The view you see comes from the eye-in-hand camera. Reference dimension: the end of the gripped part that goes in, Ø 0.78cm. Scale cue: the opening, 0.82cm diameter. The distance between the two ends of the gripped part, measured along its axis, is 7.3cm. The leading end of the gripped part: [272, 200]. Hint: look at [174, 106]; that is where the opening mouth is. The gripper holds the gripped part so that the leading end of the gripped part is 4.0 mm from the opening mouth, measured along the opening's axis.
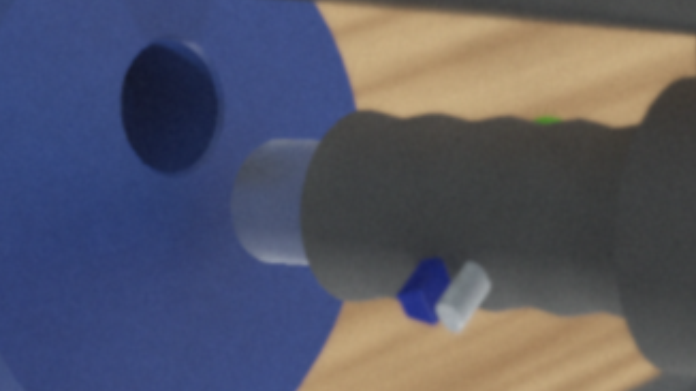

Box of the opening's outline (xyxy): [124, 40, 221, 172]
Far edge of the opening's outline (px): [221, 106]
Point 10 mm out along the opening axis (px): [315, 101]
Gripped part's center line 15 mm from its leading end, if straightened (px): [484, 196]
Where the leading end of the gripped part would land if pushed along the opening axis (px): [218, 201]
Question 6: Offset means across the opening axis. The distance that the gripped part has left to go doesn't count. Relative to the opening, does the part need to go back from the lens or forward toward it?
Forward toward the lens, 3.7 mm.
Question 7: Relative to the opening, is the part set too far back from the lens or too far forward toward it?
Too far back from the lens, 3.7 mm.
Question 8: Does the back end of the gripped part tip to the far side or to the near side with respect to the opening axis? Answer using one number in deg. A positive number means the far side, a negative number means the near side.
0
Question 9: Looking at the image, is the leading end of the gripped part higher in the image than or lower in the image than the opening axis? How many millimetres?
6.0 mm lower
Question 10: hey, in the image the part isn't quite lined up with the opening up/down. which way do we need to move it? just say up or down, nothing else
up
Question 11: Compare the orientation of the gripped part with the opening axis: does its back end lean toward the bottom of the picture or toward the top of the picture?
Down
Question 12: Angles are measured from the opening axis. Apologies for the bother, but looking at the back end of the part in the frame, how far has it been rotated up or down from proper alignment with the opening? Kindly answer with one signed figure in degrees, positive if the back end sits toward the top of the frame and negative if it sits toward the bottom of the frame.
-4°
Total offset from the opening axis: 7.0 mm
